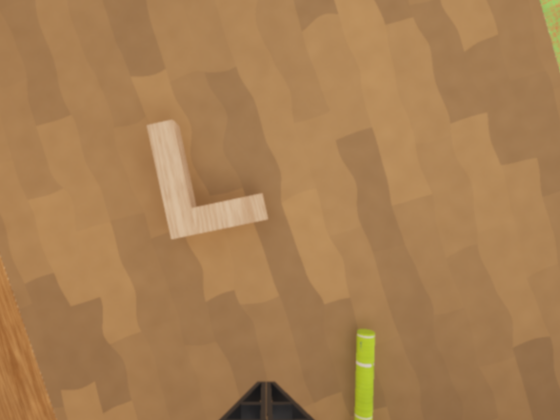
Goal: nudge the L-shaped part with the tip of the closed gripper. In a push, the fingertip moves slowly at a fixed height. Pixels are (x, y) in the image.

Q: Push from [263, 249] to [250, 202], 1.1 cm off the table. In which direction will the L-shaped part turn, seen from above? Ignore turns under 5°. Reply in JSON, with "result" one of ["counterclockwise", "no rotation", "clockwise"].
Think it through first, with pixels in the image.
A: In the image, it goes mostly up.
The center of mass is at [196, 193].
The push's line passes right of the center of mass.
Pushing up, right of the center of mass, turns it counterclockwise.
Answer: {"result": "counterclockwise"}
